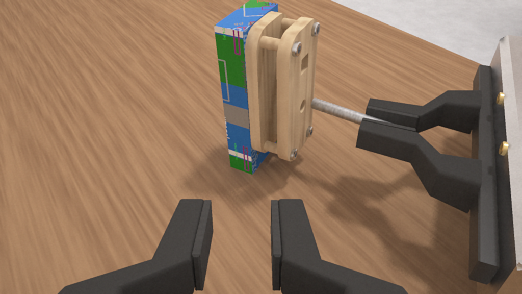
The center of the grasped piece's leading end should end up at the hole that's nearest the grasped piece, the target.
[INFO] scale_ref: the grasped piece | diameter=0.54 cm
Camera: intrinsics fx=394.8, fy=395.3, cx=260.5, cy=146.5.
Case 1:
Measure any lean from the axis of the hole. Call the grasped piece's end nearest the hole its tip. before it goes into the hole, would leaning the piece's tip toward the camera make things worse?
no
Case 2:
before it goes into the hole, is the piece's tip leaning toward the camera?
no
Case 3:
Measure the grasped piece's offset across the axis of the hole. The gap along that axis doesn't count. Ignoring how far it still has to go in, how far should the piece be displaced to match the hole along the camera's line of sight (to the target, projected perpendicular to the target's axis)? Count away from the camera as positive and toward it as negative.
-5 mm
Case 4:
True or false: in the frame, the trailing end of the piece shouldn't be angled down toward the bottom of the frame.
True
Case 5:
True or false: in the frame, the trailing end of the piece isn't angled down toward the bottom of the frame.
False
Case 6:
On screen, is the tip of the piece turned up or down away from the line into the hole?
up
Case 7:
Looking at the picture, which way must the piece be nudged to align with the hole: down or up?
Down
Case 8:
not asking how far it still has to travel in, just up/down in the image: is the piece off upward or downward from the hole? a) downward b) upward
b
